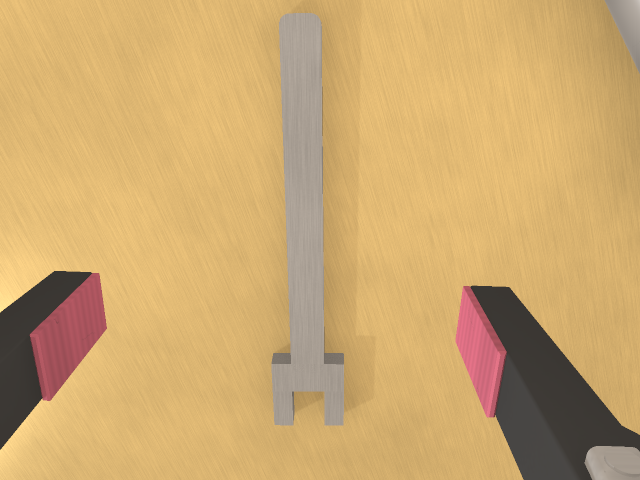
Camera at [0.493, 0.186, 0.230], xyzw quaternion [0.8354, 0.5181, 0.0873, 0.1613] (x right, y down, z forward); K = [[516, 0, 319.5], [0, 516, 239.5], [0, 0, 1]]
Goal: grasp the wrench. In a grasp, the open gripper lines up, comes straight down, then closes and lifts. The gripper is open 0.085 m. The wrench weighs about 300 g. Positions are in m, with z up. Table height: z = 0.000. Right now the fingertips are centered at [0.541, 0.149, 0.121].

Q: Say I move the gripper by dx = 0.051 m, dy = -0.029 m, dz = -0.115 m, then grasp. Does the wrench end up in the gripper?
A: Yes

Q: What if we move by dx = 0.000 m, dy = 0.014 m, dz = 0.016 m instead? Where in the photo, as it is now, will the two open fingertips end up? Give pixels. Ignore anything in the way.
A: [126, 311] and [538, 326]

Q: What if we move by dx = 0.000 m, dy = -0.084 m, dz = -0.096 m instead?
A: [37, 273] and [229, 280]
